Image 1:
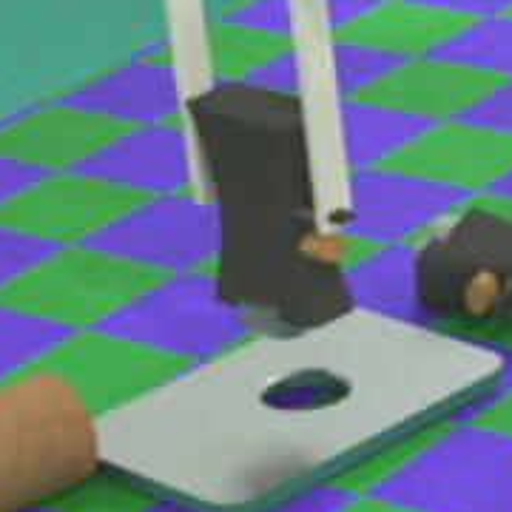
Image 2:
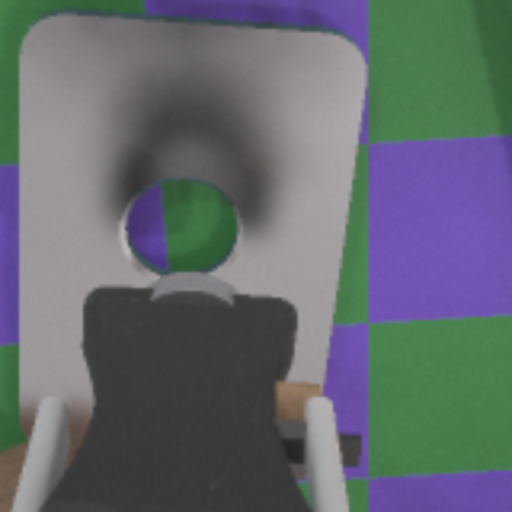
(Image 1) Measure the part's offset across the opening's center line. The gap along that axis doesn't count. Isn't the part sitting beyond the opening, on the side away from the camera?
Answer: No

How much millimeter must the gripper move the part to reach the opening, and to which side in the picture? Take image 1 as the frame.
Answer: 2.4 mm to the right

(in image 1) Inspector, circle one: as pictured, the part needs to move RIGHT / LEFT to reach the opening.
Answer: Right
